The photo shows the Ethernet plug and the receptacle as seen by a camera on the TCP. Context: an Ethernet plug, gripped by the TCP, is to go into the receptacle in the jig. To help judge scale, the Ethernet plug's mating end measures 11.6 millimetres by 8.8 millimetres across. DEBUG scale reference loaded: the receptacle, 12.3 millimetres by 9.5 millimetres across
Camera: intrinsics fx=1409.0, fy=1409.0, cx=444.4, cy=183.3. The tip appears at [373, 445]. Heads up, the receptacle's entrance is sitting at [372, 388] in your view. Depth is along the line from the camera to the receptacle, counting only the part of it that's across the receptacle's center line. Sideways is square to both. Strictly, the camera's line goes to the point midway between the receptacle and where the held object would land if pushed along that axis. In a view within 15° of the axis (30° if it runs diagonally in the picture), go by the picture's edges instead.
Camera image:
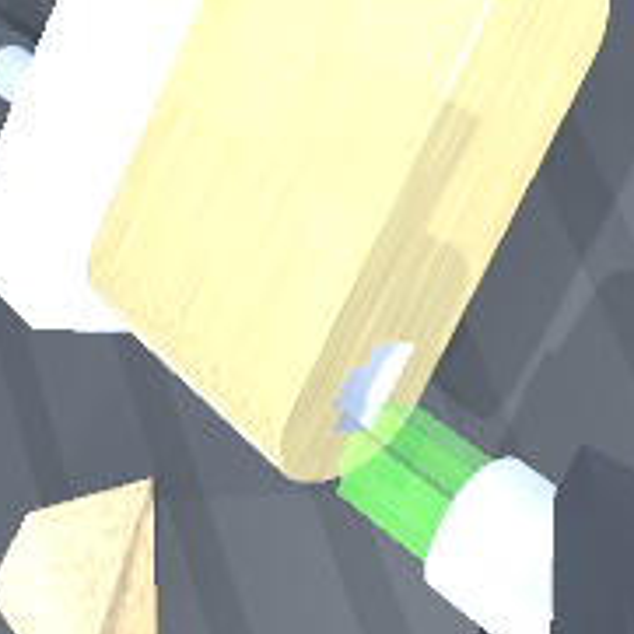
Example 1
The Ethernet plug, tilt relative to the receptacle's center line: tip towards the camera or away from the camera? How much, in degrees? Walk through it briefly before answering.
If it were straight, the Ethernet plug would be seen about 61° from end-on
It's seen about 62° from end-on
Its rear end leans 62 - 61 = 1° away from the camera, so its tip points towards the camera
Answer: 1 degree towards

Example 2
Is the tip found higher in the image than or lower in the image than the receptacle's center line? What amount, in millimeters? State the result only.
5.0 mm lower

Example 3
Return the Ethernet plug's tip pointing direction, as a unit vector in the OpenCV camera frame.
[-0.73, -0.44, 0.52]

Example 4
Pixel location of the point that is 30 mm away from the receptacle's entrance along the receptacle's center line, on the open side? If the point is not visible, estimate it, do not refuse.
[560, 543]

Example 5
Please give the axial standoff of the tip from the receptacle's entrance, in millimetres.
5.6

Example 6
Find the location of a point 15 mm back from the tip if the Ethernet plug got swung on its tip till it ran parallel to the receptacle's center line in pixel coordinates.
[465, 524]

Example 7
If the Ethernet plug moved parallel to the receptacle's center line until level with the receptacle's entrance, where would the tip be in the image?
[341, 418]

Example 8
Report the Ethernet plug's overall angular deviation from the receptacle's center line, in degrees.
3
